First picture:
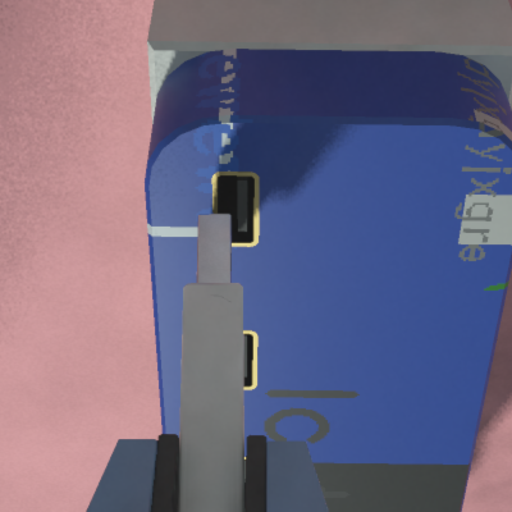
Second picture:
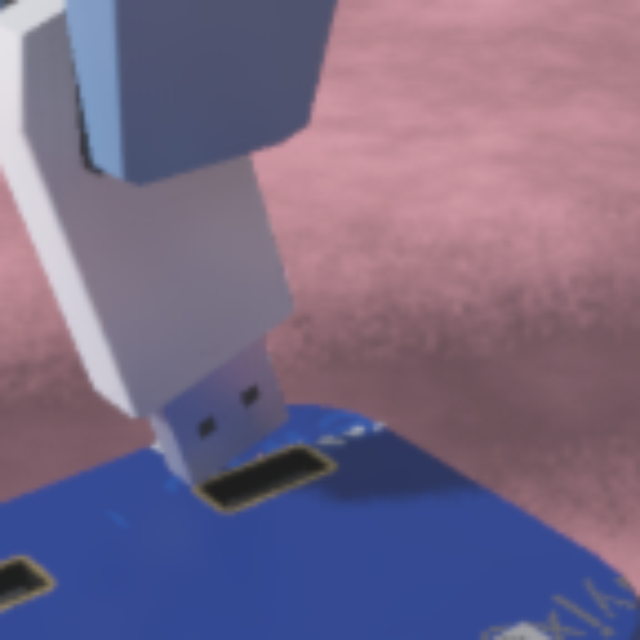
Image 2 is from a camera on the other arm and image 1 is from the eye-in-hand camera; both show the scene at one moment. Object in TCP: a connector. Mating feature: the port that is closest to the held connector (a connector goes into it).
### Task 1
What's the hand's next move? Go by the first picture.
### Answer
Swing the connector's back end 3° to the left and 17° toward the viewer, pivoting on its tip. Shift the connector 2.7 mm to the right and 2.1 mm toward the viewer. Then slide it straight in.
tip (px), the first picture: [215, 235]
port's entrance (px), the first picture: [235, 209]
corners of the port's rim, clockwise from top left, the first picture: [216, 175], [254, 175], [254, 243], [218, 242]
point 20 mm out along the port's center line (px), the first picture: [231, 314]
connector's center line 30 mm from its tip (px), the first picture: [213, 445]
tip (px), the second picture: [229, 444]
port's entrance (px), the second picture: [264, 477]
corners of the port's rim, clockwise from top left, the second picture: [195, 488], [300, 445], [332, 467], [227, 511]
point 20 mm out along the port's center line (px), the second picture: [260, 289]
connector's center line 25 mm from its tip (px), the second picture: [156, 238]
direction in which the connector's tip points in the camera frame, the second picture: [0.25, 0.69, 0.67]
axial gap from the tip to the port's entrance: 3.1 mm
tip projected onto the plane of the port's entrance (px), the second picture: [230, 472]
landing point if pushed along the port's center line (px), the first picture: [216, 220]

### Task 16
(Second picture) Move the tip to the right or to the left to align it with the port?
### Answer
right
